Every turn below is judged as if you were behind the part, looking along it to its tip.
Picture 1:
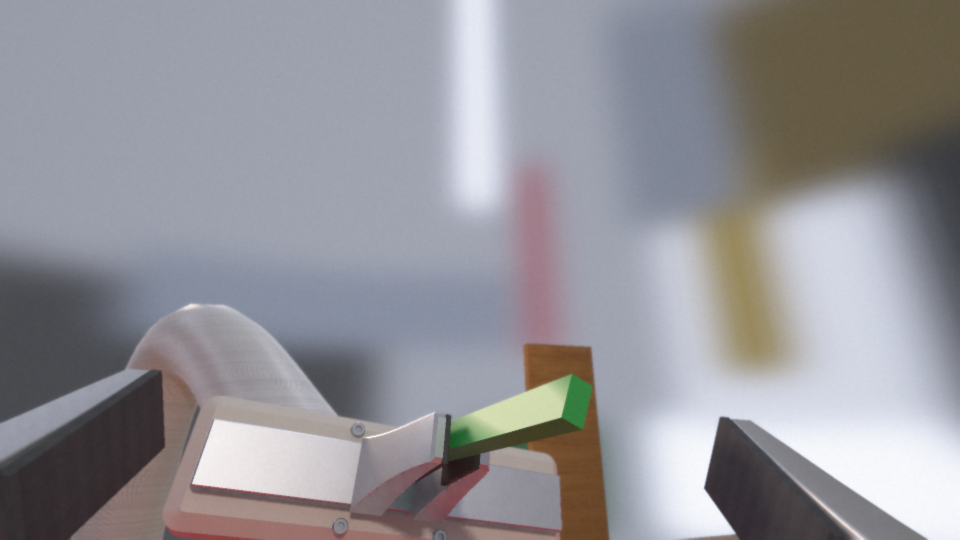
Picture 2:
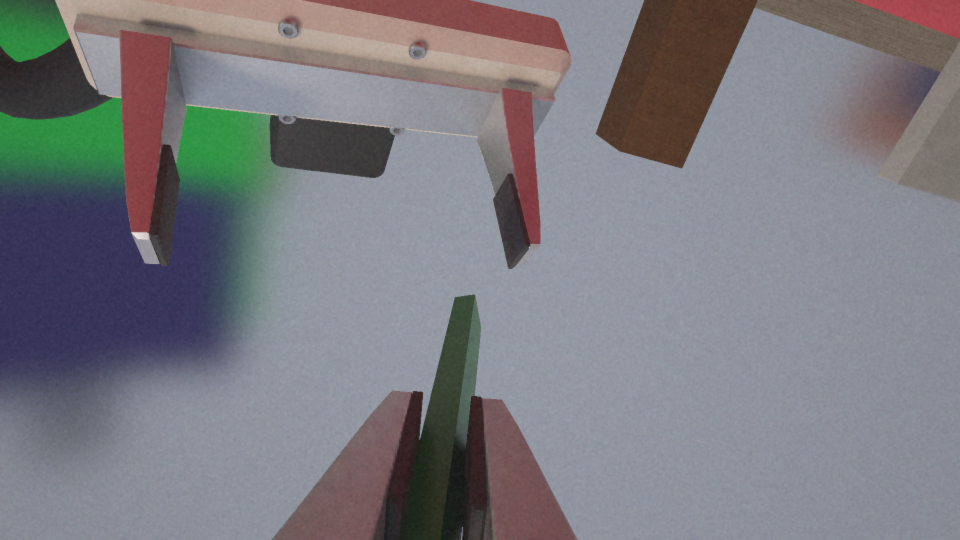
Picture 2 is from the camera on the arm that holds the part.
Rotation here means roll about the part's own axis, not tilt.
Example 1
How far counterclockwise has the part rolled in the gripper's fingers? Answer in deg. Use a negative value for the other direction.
+15
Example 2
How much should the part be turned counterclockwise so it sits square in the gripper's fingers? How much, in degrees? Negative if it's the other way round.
-15
